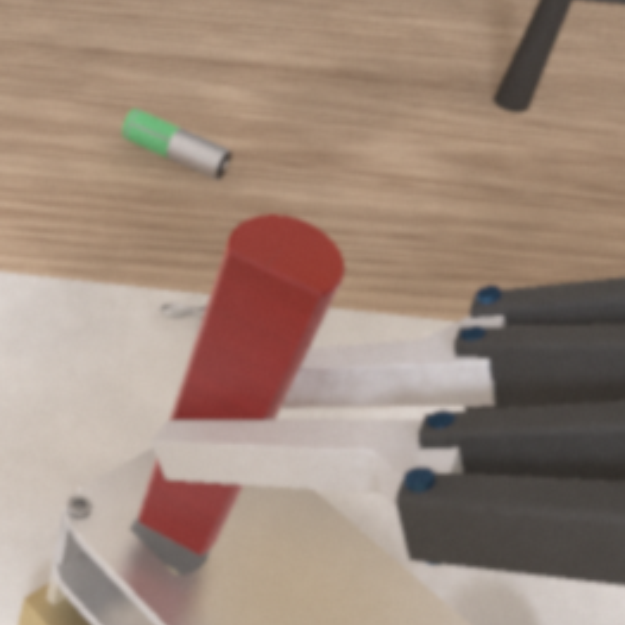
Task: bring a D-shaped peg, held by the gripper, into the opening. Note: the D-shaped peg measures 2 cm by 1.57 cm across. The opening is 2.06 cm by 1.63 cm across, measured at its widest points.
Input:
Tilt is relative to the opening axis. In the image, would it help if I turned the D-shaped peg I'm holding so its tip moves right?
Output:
Yes
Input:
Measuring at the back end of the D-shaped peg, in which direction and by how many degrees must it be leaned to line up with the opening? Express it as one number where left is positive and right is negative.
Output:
+2°
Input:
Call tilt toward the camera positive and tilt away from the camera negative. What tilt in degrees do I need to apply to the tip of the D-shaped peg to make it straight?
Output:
+7°
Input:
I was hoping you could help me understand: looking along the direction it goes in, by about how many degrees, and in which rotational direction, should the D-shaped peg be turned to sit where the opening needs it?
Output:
22° clockwise
